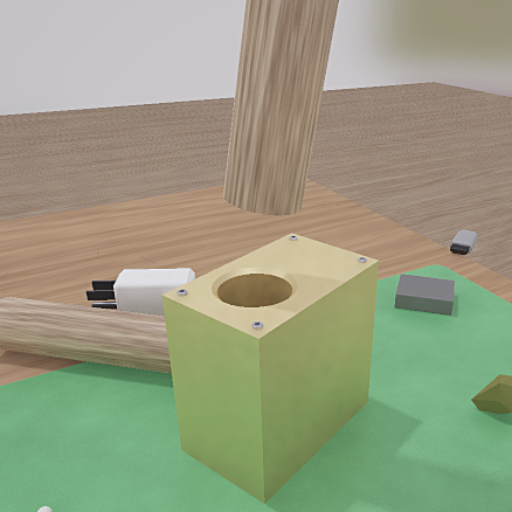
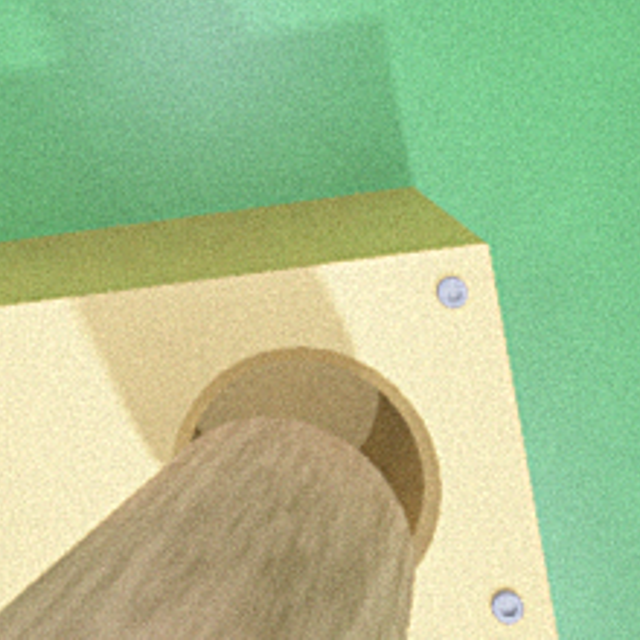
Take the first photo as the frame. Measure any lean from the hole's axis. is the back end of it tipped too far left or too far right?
right

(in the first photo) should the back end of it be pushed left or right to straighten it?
left

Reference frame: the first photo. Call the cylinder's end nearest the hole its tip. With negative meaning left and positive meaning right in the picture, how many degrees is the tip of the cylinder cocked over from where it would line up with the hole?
-10°

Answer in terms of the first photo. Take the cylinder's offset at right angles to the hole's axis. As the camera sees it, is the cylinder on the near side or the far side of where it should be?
the far side

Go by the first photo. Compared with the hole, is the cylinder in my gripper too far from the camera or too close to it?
It's too far from the camera.

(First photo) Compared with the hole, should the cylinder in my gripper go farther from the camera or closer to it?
It should go closer to the camera.

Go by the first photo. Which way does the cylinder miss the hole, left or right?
right

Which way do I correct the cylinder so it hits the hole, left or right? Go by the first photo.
left
